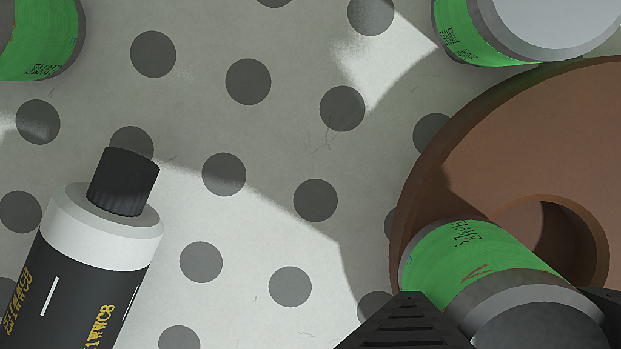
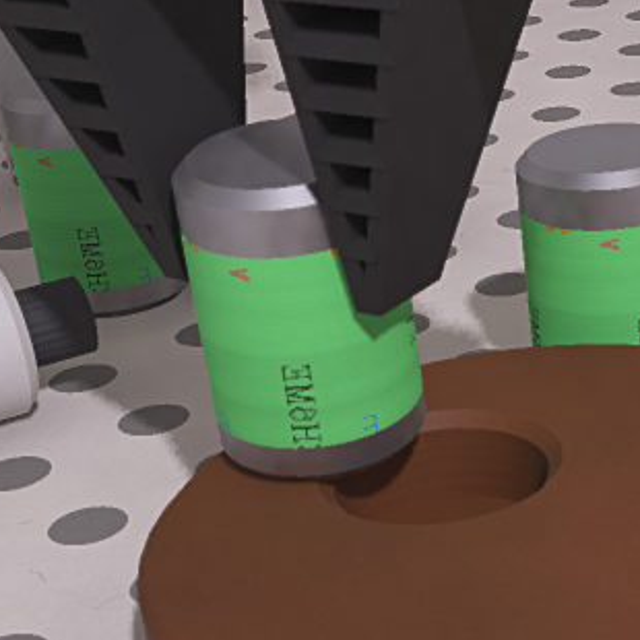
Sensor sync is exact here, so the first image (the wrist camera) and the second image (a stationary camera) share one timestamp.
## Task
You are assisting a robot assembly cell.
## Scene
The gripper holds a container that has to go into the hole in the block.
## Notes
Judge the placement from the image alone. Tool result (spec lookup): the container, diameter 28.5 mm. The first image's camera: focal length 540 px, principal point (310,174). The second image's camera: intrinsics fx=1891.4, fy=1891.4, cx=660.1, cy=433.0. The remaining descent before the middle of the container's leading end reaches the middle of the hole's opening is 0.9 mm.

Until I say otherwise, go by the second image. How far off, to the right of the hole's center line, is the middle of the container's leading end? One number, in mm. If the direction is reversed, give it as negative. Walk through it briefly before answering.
Leading end at (325,435), hole at (440,463)
Gap along the axis ≈ 0.9 mm
Pushed straight in, it lands at (326,440)
Its miss has a component of 109.7 px to the left
Scale that way ≈ 7.3 px/mm
Offset = 109.7 / 7.3 = 15.0 mm
Answer: -15.0

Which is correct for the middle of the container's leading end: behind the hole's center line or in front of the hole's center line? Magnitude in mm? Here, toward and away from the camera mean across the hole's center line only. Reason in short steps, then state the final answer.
The second image: leading end at (325,435), hole at (440,463)
The first image: leading end at (456,270), hole at (538,263)
Let g be the gap along the axis, d the offset away from the second image's camera, and s the offset to the right in the second image
s ≈ -15.0 mm
In the second image it looks 6.0 mm out along the axis: 0.89 g + 0.46 d + 0.01 s = 6.0
In the first image it looks -11.9 mm out along the axis: 0.48 g - 0.87 d + 0.13 s = -11.9
Solving: g = 0.8 mm, d = 11.9 mm
Answer: 11.9 mm behind

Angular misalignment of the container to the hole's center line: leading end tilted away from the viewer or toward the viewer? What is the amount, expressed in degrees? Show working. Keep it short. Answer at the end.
Leading end at (325,435)
30 mm back along its center line: (294,240)
If it were straight, that would be at (294,234)
The difference has a component of 4.8 px toward the viewer
At about 2.59 px/mm, that's 4.8 / 2.59 = 1.9 mm
Its tail end leans asin(1.9 / 30) = 4° that way, so its leading end points away from the viewer
Answer: 4 degrees away
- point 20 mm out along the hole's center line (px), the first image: (578,297)
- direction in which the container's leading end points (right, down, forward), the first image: [-0.03, -0.21, 0.98]
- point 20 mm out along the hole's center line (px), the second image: (423,329)
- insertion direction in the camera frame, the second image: [0.06, 0.89, 0.45]
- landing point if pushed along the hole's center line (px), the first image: (456,268)

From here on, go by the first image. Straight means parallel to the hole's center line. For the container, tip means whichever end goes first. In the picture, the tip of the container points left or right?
left

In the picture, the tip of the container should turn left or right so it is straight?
right
